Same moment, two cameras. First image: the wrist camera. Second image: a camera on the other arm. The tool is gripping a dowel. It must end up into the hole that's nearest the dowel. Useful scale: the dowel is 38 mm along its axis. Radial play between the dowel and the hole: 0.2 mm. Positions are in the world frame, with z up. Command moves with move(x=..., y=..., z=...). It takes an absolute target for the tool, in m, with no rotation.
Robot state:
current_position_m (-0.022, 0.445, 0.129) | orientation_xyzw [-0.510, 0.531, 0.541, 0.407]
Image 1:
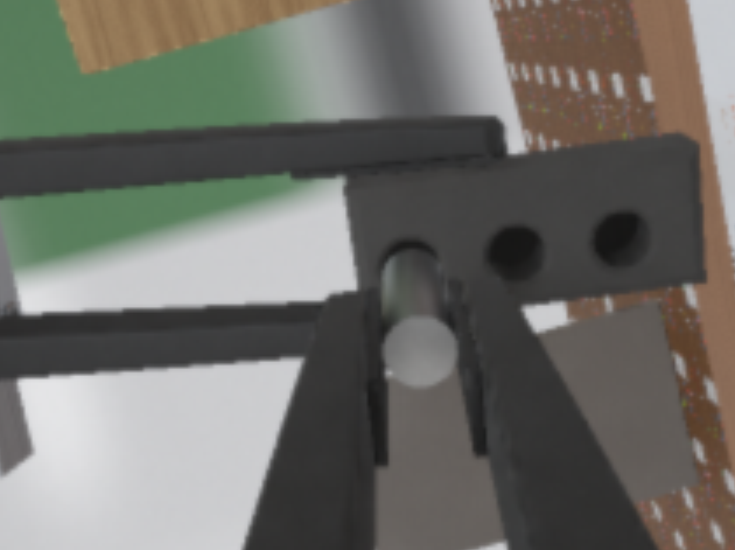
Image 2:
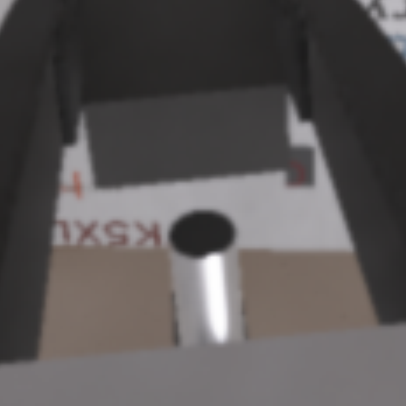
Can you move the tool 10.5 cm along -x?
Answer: move(x=-0.127, y=0.445, z=0.129)
